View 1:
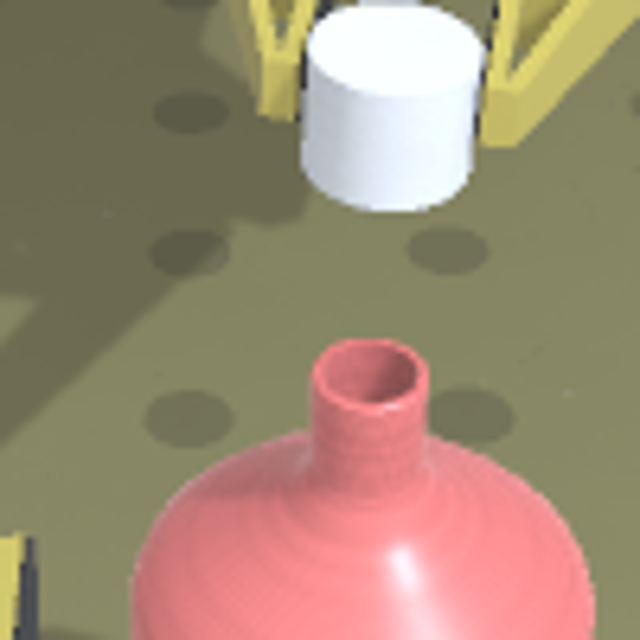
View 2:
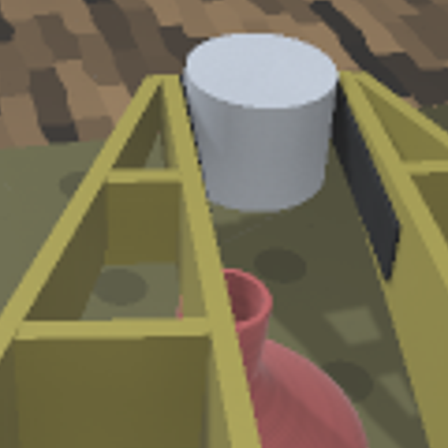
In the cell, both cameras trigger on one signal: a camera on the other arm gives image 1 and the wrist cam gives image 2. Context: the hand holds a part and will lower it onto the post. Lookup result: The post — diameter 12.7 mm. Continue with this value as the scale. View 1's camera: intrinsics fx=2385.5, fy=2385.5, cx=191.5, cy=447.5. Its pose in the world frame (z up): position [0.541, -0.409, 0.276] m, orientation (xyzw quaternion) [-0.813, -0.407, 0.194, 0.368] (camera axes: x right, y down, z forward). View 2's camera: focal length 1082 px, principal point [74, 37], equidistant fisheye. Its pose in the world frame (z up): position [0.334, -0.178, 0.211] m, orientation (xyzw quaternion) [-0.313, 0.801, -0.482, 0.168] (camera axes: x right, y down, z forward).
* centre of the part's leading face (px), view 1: [385, 163]
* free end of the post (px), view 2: [226, 297]
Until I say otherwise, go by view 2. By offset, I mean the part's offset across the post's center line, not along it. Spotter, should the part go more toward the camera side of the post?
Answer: No
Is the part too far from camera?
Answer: No
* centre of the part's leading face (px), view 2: [252, 169]
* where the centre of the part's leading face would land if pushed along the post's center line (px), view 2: [229, 318]
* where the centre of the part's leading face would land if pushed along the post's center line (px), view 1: [376, 349]
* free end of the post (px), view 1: [370, 372]
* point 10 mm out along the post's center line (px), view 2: [235, 240]
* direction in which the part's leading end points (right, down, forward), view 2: [0.01, 0.88, 0.47]
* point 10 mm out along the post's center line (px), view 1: [373, 299]
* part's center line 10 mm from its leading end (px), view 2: [259, 98]
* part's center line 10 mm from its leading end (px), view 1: [392, 82]
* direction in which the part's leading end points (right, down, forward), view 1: [-0.02, 0.74, 0.67]
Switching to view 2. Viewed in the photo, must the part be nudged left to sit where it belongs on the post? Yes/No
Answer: Yes
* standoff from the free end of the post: 24.5 mm
